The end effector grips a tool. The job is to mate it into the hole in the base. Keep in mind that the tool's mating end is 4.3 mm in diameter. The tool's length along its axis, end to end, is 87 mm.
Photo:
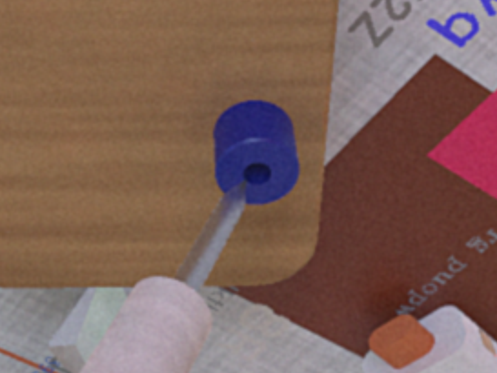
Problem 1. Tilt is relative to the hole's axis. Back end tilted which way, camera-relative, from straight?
Toward the camera.

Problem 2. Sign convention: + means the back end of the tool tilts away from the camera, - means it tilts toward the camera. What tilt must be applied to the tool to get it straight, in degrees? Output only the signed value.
+4

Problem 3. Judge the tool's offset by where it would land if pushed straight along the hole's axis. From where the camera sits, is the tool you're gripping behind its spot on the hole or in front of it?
Behind

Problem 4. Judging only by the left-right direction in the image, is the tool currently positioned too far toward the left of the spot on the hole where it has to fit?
Yes

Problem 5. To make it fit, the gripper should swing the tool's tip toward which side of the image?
Left

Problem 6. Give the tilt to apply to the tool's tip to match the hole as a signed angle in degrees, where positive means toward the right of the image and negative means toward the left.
-21°
